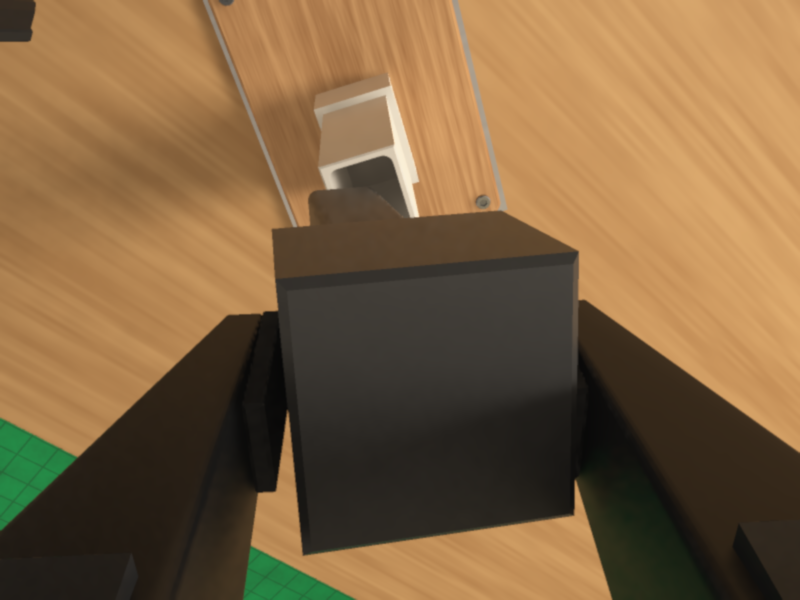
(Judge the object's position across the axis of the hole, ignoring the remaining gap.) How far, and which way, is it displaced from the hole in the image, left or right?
6.5 mm left
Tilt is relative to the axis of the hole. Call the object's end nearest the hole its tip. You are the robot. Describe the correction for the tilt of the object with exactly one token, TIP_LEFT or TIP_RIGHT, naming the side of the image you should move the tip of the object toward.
TIP_RIGHT
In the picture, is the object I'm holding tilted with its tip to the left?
Yes
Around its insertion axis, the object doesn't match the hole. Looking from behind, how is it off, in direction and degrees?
Clockwise by 15.0°
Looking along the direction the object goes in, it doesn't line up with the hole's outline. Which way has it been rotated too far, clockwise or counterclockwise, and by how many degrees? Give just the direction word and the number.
clockwise 15.0
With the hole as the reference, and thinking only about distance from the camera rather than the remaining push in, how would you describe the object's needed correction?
Closer to the camera
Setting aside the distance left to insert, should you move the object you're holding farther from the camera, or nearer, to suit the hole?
Nearer
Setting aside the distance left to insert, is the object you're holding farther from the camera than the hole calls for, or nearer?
Farther
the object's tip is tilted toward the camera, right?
no
